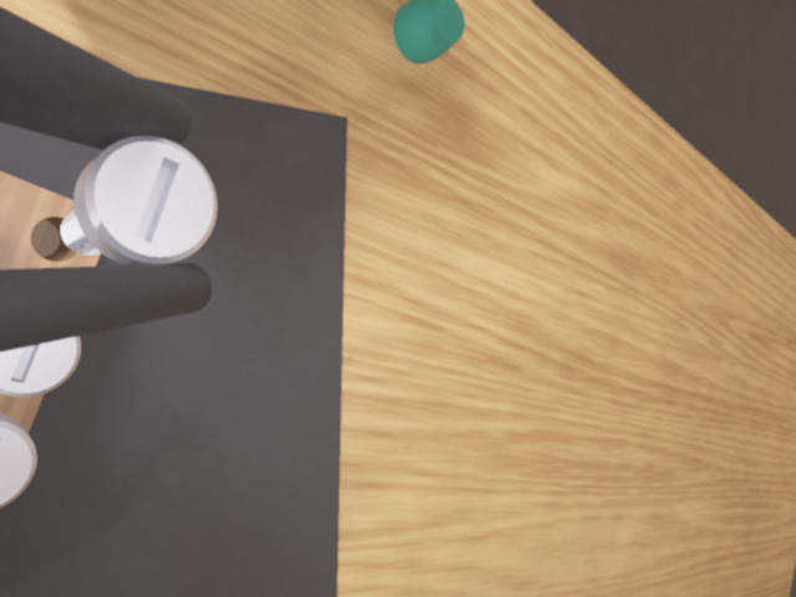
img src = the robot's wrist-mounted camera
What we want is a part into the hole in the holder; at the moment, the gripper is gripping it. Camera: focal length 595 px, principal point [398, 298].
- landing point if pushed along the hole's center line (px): [66, 231]
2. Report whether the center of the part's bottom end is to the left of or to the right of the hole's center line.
right
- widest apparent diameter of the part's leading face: 51 px
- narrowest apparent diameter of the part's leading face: 45 px
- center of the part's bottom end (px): [86, 232]
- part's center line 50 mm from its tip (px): [146, 204]
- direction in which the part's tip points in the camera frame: [-0.63, 0.02, 0.78]
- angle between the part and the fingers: 47 degrees
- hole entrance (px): [56, 239]
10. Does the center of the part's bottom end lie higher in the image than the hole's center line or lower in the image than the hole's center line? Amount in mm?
higher, 2.1 mm
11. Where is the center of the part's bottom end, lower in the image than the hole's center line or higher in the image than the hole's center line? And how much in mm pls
higher, 2.1 mm
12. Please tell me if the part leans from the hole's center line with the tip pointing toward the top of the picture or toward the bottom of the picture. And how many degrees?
down, 6 degrees
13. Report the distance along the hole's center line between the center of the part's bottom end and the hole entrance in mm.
Can't tell exactly when looking along the axis: roughly 20 to 40 mm. A side view would settle it.
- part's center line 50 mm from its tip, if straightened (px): [147, 232]
